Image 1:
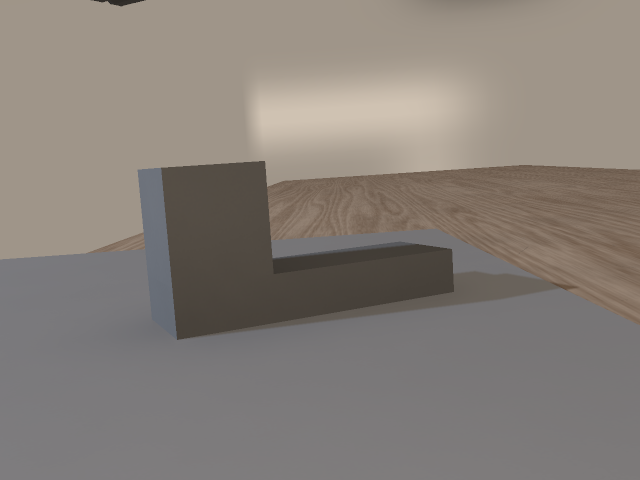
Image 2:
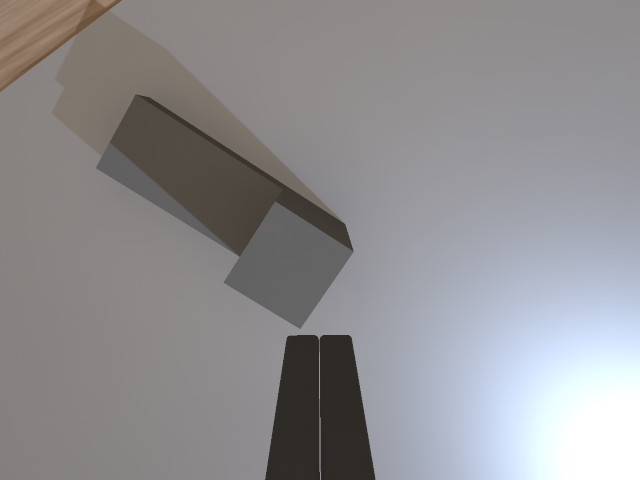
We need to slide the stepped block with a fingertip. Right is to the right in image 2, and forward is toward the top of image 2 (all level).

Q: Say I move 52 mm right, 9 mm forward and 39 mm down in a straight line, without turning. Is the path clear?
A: Yes
